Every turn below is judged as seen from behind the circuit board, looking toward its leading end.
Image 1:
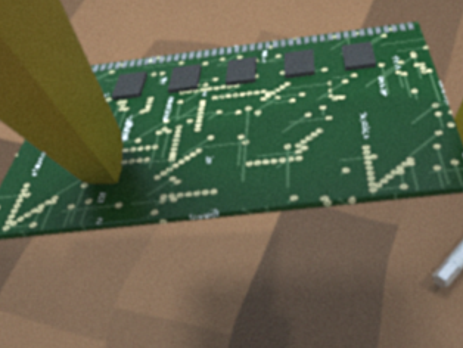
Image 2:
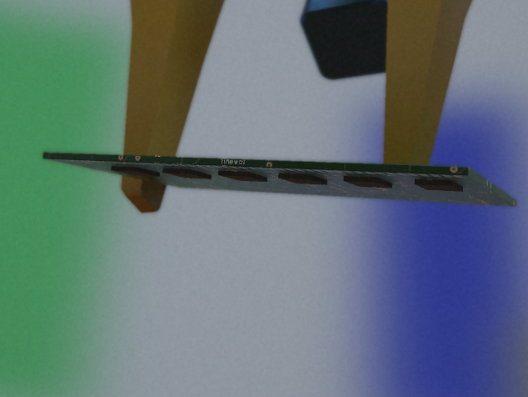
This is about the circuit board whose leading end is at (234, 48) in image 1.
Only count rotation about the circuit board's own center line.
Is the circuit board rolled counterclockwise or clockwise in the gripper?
Counterclockwise
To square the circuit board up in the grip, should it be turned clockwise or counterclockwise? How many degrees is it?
7° clockwise
